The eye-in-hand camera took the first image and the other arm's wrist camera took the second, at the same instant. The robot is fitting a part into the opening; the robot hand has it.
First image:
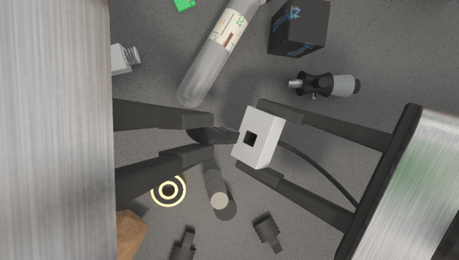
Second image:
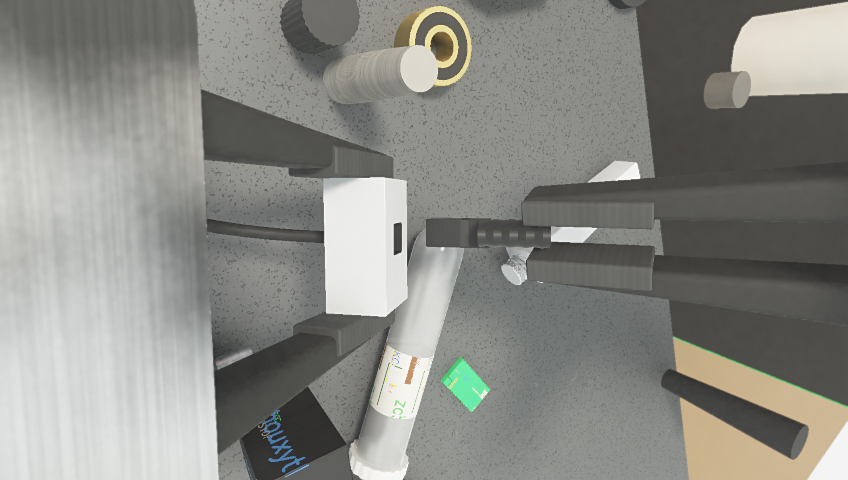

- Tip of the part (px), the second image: [428, 231]
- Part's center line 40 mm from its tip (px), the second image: [545, 233]
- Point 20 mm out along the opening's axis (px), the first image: [235, 138]
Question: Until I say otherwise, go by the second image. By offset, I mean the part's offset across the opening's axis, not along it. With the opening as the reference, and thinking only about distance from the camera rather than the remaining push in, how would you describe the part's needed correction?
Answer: Closer to the camera
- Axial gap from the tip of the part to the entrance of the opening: 9 mm
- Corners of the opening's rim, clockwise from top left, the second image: [393, 224], [401, 222], [401, 251], [393, 255]
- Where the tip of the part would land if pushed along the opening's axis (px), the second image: [405, 231]
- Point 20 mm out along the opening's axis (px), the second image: [456, 239]
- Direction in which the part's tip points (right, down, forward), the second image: [-0.98, -0.02, 0.21]
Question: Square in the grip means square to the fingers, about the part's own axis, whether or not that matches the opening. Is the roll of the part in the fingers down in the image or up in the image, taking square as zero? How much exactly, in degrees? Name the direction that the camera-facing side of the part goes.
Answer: Up, 19°
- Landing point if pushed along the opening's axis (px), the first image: [240, 135]
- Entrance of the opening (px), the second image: [397, 238]
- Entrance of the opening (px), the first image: [249, 138]
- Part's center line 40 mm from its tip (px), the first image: [198, 134]
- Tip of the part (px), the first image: [233, 135]
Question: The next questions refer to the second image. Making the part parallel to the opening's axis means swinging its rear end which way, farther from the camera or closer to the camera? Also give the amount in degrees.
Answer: 0°
